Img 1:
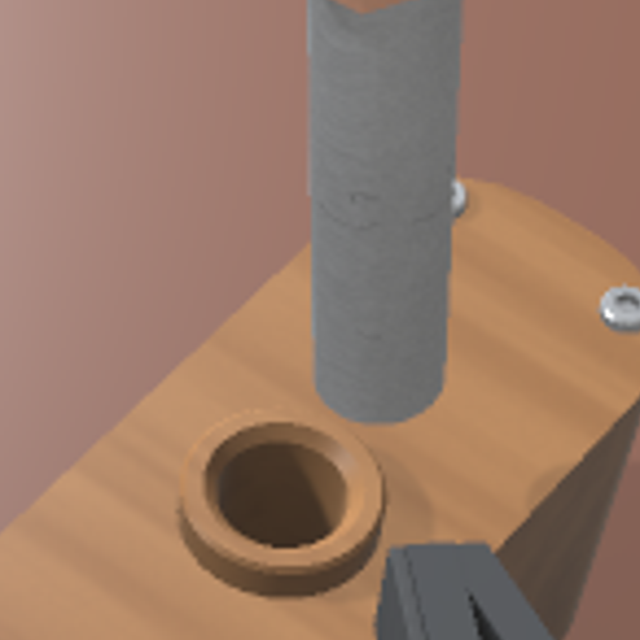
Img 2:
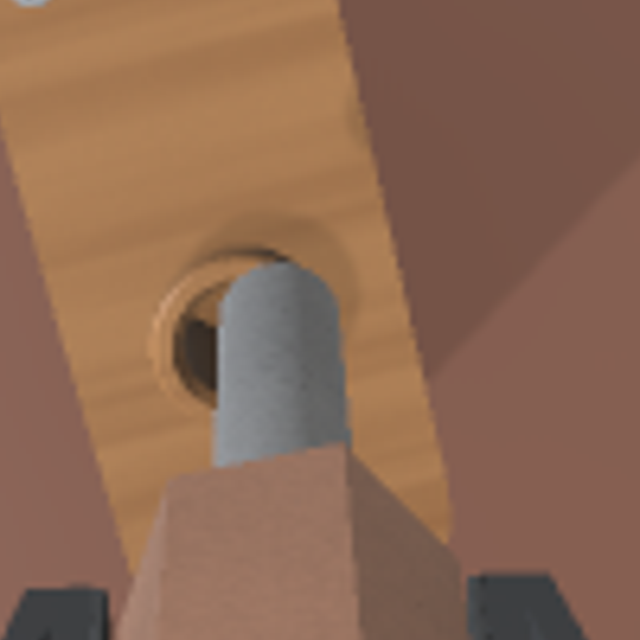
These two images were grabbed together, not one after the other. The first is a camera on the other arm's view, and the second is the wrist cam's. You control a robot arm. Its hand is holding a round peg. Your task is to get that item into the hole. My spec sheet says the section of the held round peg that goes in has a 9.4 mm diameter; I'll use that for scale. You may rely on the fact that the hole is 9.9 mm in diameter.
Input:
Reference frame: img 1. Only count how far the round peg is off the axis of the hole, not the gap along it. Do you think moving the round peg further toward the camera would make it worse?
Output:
No
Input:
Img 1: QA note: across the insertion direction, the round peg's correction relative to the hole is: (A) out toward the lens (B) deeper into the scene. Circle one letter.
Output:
A
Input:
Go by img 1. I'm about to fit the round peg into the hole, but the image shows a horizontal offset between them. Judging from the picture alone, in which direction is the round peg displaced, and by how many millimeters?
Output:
Right, 5.3 mm.
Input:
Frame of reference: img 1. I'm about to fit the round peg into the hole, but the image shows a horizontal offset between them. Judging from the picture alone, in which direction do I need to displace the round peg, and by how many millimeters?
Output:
Left, 5.3 mm.
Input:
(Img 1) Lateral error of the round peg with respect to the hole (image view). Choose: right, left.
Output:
Right
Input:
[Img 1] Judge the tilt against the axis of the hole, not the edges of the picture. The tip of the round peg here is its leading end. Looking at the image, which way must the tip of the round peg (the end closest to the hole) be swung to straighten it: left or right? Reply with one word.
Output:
left
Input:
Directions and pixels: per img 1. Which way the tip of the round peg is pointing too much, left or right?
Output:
It points too much to the right.
